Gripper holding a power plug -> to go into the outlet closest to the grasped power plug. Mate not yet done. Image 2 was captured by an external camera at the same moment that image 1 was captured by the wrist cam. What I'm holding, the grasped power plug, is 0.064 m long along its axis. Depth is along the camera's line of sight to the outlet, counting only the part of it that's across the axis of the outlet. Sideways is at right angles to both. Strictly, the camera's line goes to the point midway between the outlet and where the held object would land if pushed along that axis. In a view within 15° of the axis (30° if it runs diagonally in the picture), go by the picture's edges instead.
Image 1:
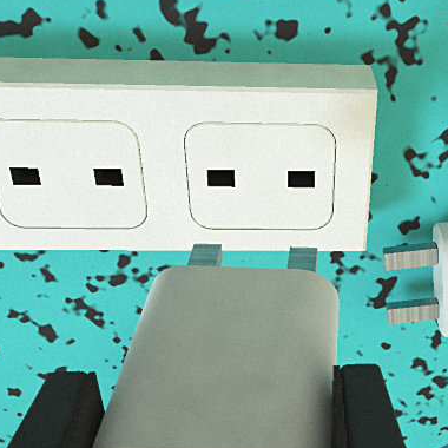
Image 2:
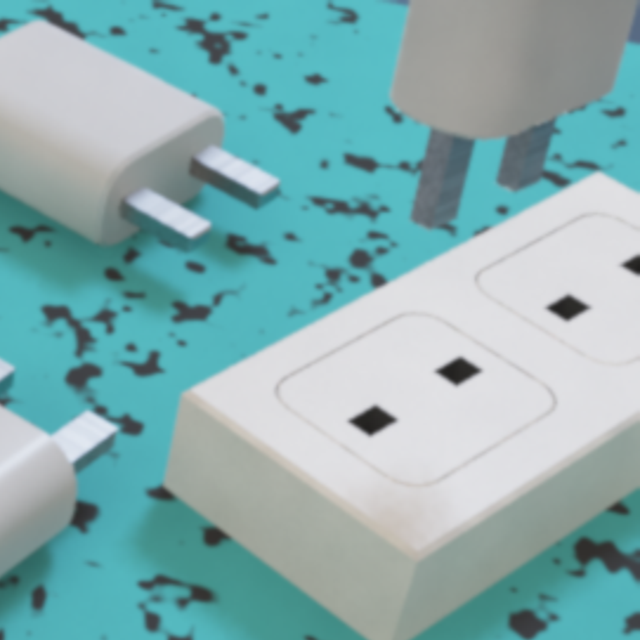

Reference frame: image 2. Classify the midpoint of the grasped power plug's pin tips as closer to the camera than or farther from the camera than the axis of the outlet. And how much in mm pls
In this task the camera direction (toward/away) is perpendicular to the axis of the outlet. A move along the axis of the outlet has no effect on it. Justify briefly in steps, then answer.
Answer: Image 2: tip at (475, 203), outlet at (416, 395)
Image 1: tip at (256, 251), outlet at (261, 178)
Let g be the gap along the axis, d the offset away from image 2's camera, and s the offset to the right in image 2
s ≈ 0.3 mm
In image 2 it looks 30.2 mm out along the axis: 0.81 g + 0.59 d = 30.2
In image 1 it looks 0.0 mm across the axis (right is positive): -0.83 d - 0.56 s = 0.0
Solving: g = 37.4 mm, d = -0.2 mm
=> 0.2 mm closer
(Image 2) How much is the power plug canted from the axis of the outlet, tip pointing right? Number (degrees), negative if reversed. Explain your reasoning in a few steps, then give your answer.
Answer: Tip at (475, 203)
20 mm back along its center line: (506, 78)
If it were straight, that would be at (510, 87)
The difference has a component of 5.8 px left
At about 7.03 px/mm, that's 5.8 / 7.03 = 0.8 mm
Its rear end leans asin(0.8 / 20) = 2° that way, so its tip points right
=> 2
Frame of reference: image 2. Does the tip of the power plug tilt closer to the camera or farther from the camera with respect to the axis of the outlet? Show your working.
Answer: If it were straight, the power plug would be seen about 59° from end-on
It's seen about 66° from end-on
Its rear end leans 66 - 59 = 7° farther from the camera, so its tip points closer to the camera
=> closer
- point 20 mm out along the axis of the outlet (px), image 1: (258, 214)
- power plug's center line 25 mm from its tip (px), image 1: (241, 326)
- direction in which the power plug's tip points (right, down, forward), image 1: [0.04, -0.63, 0.77]
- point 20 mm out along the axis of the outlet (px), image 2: (445, 296)
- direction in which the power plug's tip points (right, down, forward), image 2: [-0.06, 0.81, 0.59]
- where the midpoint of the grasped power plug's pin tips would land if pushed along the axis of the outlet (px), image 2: (417, 396)
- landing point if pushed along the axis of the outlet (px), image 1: (261, 177)
